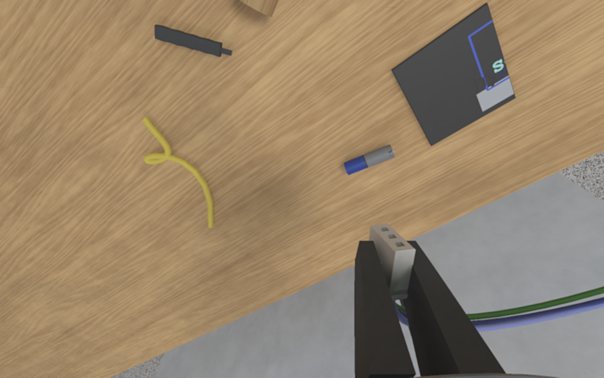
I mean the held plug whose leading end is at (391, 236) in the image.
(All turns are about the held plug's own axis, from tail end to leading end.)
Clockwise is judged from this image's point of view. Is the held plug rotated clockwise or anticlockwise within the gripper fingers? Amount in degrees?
Anticlockwise, 12°
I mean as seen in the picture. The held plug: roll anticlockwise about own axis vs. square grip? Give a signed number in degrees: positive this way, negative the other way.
+12
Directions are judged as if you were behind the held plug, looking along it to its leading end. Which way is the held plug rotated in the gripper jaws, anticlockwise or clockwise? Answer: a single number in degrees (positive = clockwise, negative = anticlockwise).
+12
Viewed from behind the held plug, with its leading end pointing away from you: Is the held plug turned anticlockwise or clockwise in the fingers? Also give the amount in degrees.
Clockwise, 12°
